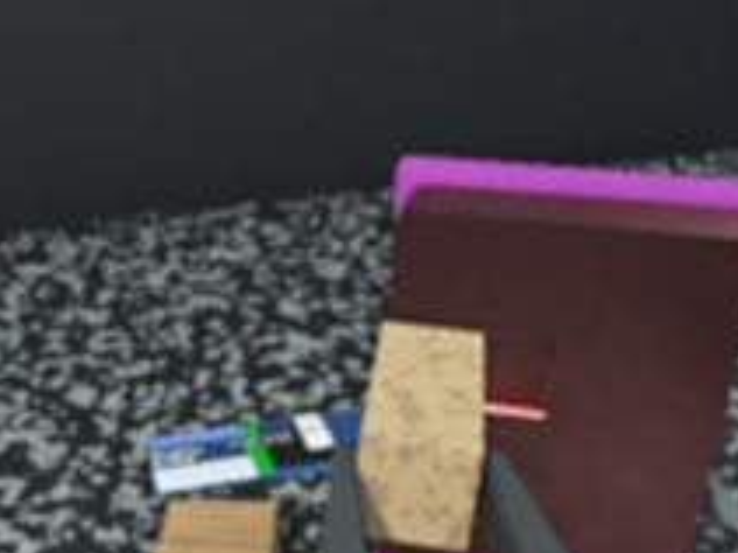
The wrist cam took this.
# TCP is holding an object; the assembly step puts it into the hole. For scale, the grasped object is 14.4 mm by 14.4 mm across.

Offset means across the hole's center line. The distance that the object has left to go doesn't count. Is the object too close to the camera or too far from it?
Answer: Too close
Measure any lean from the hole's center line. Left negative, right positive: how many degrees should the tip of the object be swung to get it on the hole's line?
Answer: 5°
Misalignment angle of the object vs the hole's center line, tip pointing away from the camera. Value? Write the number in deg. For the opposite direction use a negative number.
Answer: 4
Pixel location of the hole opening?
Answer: (505, 374)
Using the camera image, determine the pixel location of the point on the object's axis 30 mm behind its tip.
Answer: (415, 481)
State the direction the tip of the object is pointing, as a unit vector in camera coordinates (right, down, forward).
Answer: [0.20, -0.47, 0.86]
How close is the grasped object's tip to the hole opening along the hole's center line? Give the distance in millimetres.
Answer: 46.3 mm
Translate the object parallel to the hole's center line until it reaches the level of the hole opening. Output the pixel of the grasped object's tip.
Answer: (461, 247)
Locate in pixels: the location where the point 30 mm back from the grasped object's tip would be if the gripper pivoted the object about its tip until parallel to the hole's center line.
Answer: (394, 489)
